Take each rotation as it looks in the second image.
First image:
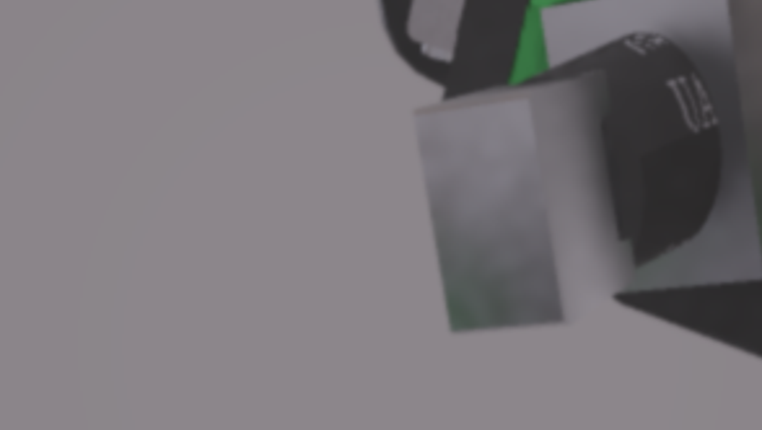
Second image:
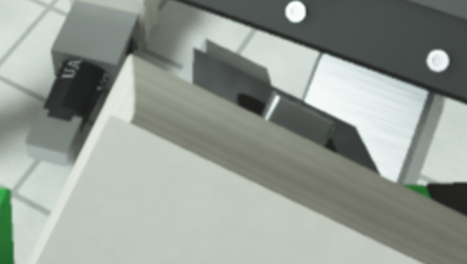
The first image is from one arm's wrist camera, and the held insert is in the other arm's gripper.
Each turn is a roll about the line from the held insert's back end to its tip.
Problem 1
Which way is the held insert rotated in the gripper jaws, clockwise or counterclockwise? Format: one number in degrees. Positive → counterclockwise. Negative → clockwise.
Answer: -27
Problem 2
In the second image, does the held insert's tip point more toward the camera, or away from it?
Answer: away
